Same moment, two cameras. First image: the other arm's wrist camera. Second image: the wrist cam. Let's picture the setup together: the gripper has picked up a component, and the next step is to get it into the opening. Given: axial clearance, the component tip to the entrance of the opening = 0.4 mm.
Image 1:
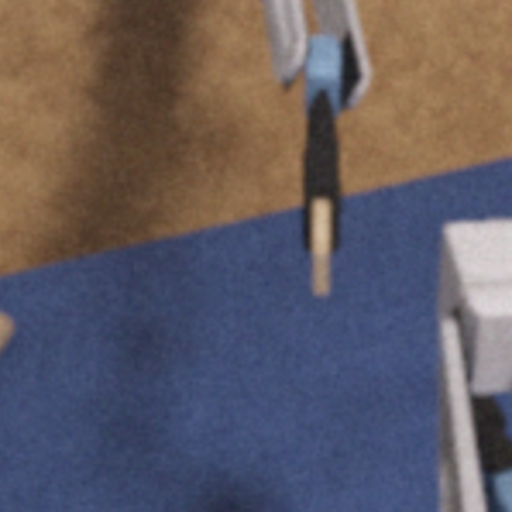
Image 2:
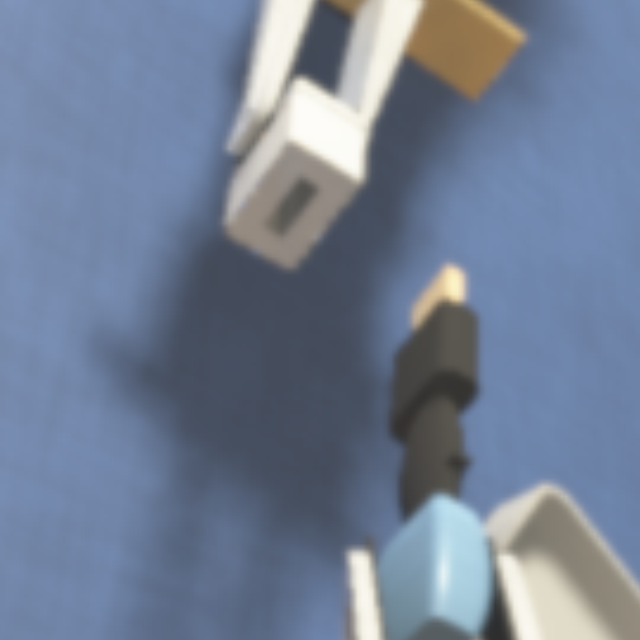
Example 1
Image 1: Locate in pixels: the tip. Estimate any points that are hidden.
(321, 273)
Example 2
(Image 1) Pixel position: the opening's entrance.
(476, 268)
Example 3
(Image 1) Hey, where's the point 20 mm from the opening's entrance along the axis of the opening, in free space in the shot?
(456, 210)
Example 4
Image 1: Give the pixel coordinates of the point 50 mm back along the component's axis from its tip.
(321, 134)
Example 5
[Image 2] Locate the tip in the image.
(437, 289)
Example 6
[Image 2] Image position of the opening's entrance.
(291, 207)
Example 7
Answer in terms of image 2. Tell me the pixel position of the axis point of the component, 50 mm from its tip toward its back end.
(431, 463)
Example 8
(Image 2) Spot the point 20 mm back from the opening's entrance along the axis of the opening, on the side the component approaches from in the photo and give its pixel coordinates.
(284, 273)
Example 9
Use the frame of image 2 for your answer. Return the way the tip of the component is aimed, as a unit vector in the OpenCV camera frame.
[0.14, -0.60, 0.79]
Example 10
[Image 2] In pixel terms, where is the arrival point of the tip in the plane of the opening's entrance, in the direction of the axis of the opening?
(437, 288)
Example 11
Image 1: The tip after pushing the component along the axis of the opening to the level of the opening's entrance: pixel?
(321, 274)
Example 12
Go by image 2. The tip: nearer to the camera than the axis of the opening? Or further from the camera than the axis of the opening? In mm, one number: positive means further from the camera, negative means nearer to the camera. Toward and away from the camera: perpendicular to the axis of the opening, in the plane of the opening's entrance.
16.0
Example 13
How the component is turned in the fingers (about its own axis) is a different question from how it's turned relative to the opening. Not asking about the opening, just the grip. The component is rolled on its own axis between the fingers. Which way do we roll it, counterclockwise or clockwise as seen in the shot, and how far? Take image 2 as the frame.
Counterclockwise, 28.8°
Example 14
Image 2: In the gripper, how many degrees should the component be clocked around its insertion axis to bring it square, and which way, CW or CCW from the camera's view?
28.8° CCW
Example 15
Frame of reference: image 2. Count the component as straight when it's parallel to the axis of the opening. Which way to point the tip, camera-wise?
Toward the camera.
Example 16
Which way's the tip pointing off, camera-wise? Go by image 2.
Away from the camera.
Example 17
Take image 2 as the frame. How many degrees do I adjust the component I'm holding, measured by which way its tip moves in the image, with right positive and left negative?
-3.0°
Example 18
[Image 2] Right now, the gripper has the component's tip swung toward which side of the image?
Right
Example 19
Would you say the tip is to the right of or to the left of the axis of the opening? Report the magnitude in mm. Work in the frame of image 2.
right, 24.7 mm
